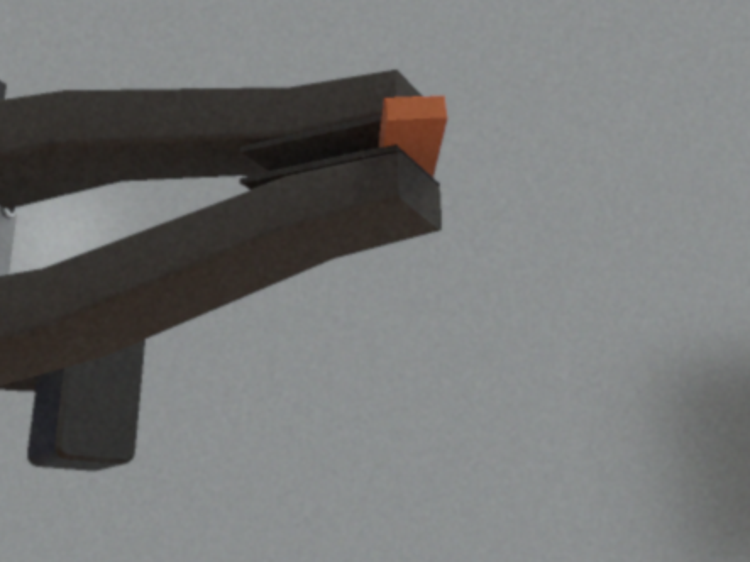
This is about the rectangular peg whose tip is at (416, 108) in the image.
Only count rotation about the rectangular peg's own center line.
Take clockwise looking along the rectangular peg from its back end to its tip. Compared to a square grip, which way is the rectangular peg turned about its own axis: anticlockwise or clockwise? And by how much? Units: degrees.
4° clockwise
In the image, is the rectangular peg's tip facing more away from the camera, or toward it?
toward
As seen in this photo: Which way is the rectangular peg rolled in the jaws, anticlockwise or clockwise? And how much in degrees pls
4° anticlockwise
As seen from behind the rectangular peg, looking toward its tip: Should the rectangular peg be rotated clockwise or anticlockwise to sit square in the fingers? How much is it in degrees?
4° anticlockwise
